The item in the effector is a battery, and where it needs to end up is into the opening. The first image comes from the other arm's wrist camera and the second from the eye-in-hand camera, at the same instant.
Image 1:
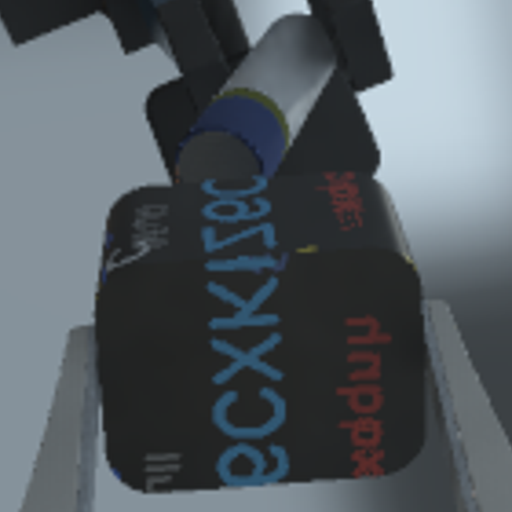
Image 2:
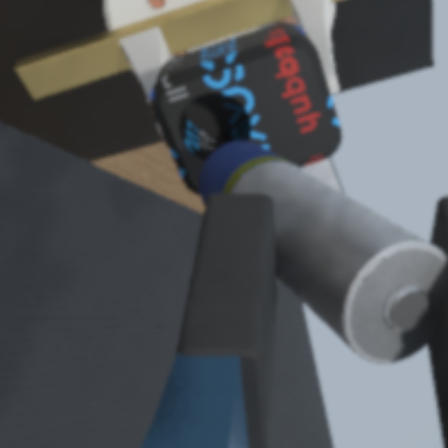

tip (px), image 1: [218, 171]
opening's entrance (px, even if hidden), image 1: [199, 285]
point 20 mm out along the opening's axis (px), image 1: [198, 212]
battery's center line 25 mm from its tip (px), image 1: [264, 103]
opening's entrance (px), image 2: [215, 127]
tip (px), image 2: [238, 181]
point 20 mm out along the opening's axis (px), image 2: [215, 159]
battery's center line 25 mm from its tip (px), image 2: [302, 229]
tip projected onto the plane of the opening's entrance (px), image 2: [235, 134]
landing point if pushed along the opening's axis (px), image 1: [223, 263]
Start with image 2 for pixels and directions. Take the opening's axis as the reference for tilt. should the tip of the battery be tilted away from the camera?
no
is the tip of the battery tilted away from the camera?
yes
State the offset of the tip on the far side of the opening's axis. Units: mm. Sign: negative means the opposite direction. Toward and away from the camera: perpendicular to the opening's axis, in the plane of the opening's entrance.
+2
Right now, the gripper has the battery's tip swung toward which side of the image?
Left
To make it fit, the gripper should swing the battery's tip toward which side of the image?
Right
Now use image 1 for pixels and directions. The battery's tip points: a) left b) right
a
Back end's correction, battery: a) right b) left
b
